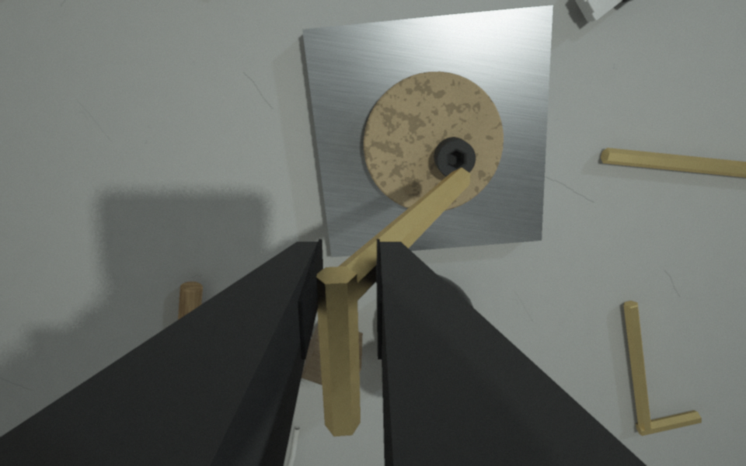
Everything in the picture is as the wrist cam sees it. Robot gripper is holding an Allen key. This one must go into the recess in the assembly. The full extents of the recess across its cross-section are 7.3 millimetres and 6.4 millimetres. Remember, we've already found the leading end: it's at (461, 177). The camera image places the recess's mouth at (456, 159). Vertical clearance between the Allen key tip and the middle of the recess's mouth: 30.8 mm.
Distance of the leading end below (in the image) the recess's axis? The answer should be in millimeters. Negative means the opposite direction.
0
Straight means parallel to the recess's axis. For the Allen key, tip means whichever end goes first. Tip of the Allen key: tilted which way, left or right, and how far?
25° to the right
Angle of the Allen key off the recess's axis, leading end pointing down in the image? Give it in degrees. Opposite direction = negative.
-2
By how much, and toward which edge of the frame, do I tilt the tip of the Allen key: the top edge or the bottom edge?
2° toward the bottom edge
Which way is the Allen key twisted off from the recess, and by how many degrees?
Clockwise, 5°
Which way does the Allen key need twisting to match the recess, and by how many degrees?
Counterclockwise, 5°
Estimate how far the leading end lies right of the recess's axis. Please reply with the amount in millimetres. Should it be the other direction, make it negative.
-4
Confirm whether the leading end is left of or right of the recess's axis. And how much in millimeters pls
left, 4 mm
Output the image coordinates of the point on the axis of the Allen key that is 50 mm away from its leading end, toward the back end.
(404, 230)
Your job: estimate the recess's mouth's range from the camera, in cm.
17.6 cm
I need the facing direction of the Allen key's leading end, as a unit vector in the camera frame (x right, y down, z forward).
[0.42, -0.34, 0.84]
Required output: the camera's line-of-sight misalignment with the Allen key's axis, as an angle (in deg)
20 degrees
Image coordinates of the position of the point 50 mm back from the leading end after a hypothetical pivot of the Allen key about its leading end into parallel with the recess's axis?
(505, 228)
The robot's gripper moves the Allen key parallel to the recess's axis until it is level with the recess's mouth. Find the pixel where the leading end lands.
(446, 160)
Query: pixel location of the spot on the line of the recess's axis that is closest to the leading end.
(473, 177)
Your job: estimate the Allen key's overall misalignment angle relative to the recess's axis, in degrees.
25 degrees
